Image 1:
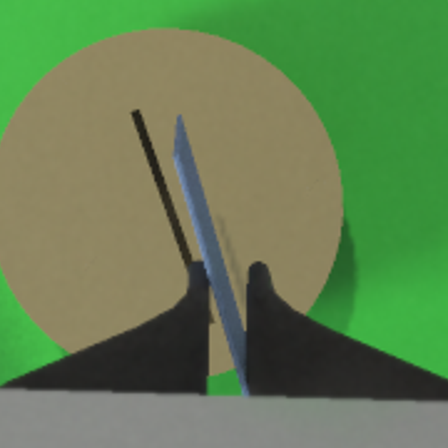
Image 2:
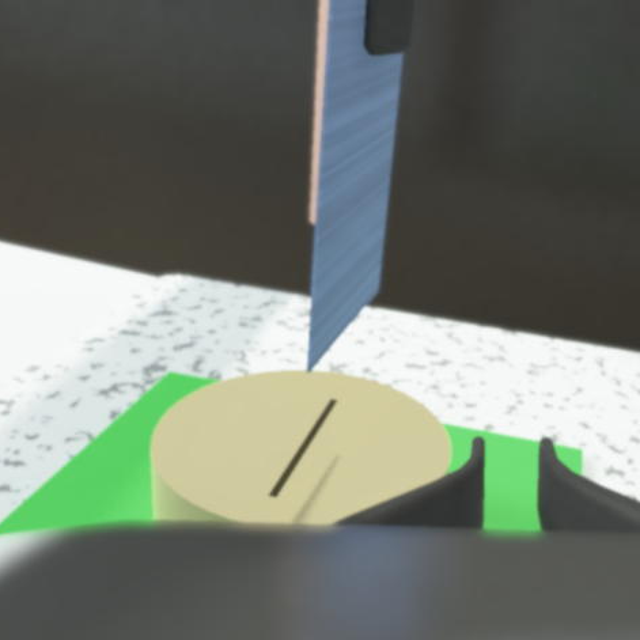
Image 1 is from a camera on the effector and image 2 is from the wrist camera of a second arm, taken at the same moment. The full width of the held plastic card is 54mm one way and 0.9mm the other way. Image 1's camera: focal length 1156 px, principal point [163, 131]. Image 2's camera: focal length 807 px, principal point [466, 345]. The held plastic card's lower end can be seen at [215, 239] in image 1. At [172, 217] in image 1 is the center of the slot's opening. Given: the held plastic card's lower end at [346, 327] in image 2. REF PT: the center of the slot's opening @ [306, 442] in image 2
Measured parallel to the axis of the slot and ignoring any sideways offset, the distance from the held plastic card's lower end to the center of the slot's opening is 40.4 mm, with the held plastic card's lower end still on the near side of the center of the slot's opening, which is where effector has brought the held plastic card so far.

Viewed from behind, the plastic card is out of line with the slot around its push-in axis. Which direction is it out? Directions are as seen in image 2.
Clockwise
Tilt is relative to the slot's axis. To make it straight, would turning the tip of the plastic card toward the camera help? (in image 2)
Yes
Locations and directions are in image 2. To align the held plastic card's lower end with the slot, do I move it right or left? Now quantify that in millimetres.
Left, 8.9 mm
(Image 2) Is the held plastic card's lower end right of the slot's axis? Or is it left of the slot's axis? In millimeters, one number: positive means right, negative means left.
8.9
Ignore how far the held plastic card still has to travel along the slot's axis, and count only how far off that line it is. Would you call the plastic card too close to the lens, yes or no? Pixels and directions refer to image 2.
Yes
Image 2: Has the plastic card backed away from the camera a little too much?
No
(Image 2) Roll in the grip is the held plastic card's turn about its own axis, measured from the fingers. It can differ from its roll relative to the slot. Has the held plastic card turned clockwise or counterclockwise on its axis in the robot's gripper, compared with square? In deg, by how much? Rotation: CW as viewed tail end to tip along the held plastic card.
Counterclockwise, 17 deg
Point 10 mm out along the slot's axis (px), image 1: [171, 222]
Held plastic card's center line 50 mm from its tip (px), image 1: [223, 291]
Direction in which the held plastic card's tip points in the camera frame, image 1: [0.02, -0.08, 1.00]
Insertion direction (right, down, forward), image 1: [0.05, -0.05, 1.00]
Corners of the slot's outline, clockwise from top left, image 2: [330, 398], [337, 400], [276, 497], [268, 495]
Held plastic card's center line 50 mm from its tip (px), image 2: [362, 142]
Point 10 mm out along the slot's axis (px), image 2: [308, 413]
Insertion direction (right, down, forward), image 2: [-0.13, 0.90, 0.42]
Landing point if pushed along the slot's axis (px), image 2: [337, 454]
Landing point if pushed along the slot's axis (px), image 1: [216, 215]
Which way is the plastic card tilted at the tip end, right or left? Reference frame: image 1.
Left
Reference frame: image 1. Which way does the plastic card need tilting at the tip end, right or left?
Right
